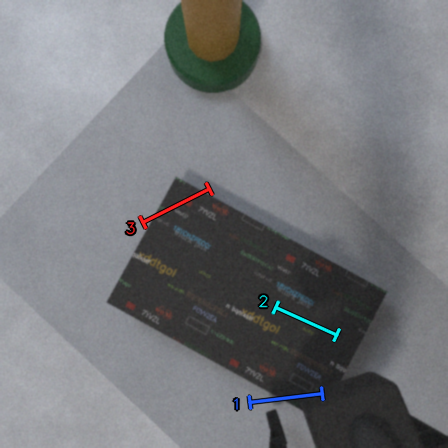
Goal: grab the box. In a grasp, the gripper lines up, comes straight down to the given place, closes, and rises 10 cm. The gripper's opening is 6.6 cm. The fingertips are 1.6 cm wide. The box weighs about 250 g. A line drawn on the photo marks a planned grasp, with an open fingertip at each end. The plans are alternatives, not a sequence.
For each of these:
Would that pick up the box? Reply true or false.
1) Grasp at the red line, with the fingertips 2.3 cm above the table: false
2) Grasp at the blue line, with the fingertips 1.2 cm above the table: false
